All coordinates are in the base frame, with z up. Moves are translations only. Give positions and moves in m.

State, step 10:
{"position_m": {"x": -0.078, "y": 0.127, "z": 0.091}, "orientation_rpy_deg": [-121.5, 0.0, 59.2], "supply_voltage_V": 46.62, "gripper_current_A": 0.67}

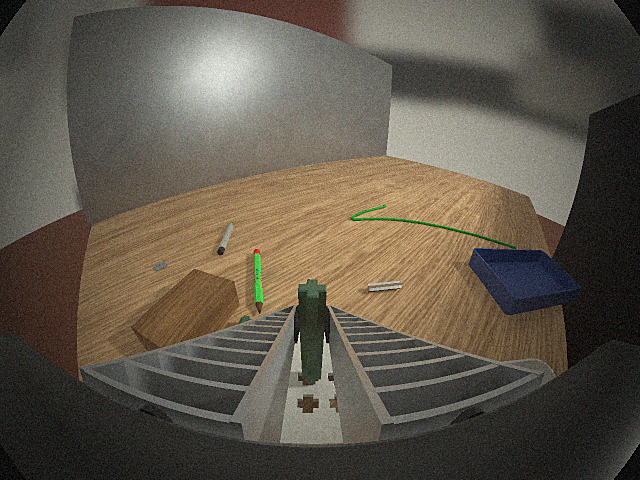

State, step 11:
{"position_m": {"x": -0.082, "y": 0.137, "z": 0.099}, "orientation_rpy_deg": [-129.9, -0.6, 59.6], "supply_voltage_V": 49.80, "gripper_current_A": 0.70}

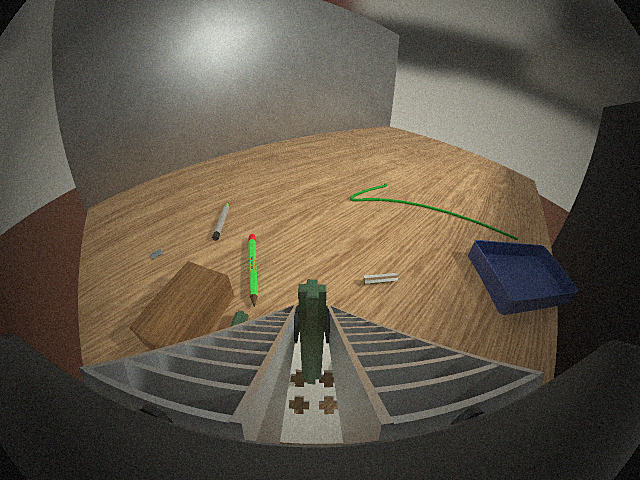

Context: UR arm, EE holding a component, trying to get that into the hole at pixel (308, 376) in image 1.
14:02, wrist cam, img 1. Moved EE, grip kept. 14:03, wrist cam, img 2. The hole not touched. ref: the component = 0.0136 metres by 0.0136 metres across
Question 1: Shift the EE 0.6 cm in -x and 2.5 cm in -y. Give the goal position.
{"x": -0.088, "y": 0.112, "z": 0.099}

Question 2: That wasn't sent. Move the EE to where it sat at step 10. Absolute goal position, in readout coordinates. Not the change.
{"x": -0.078, "y": 0.127, "z": 0.091}
